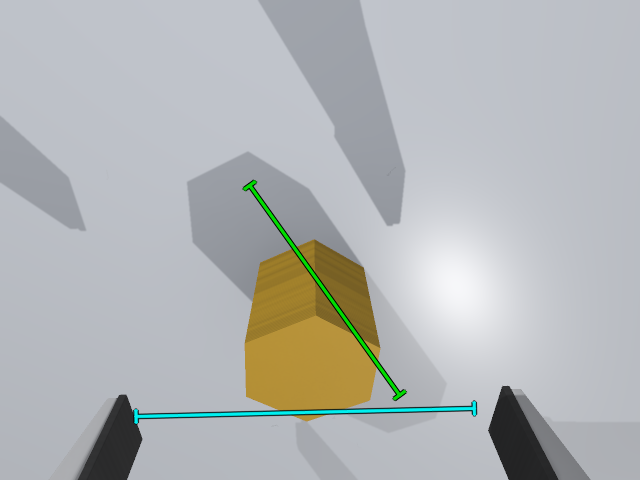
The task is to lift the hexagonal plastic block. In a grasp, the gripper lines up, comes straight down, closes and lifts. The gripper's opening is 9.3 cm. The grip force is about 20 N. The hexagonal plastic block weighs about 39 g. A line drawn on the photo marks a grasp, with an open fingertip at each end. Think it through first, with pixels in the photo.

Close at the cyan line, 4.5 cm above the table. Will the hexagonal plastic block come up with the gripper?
Open fingertips: [136, 416] and [474, 408]
Way in: clear.
Between the pads: nothing. They close 0.6 cm short of it.
Answer: No.
